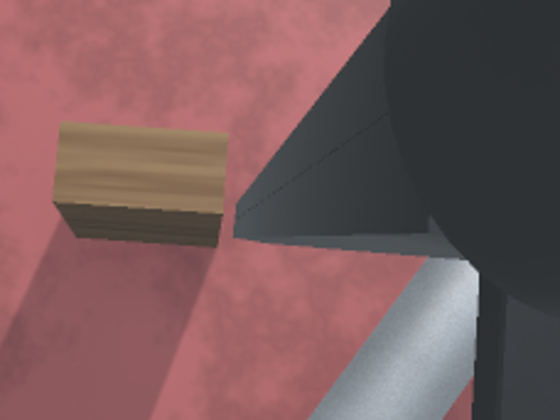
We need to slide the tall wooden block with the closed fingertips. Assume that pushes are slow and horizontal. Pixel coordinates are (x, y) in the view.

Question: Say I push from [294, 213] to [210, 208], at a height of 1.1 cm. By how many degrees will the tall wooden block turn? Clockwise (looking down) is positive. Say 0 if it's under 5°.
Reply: 0
